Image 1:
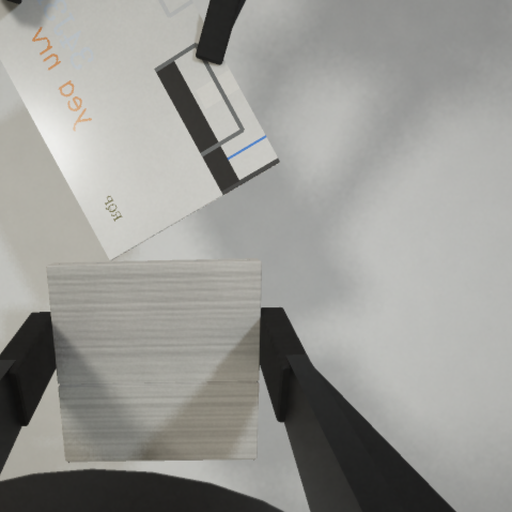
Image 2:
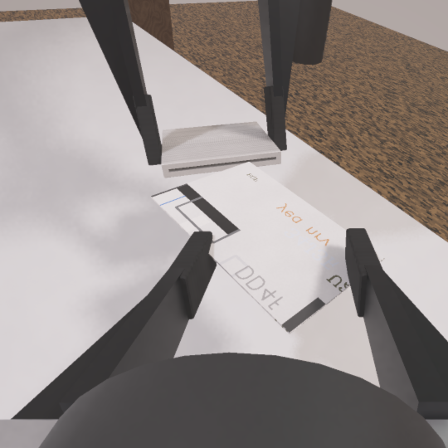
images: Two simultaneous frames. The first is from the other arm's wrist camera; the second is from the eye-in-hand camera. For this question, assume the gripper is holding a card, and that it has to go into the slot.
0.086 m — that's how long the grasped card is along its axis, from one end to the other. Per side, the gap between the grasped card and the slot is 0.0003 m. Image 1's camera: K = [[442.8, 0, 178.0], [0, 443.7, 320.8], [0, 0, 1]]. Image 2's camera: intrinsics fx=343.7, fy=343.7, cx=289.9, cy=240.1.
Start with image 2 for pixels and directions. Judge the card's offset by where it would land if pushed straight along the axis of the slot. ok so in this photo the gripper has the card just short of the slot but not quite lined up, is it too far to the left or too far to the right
too far to the left
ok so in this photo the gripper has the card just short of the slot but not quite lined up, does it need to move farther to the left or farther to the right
farther to the right
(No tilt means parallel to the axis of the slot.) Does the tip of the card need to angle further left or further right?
Further right
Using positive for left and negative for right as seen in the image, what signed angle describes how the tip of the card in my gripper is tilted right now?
25.2°
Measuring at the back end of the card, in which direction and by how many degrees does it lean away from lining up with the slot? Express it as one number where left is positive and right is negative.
-25.2°
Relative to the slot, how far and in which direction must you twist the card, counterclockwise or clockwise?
Twist it 2.7° counterclockwise.
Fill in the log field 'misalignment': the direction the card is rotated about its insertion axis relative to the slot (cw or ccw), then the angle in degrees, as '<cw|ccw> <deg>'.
cw 2.7
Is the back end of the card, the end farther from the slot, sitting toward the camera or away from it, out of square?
Away from it
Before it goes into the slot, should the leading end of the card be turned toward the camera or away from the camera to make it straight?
away
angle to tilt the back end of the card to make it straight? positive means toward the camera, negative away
+18.2°
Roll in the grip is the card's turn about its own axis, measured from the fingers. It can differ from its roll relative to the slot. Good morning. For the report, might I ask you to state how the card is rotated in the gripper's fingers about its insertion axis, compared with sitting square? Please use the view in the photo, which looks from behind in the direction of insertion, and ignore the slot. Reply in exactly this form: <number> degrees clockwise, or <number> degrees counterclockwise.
14.0 degrees clockwise
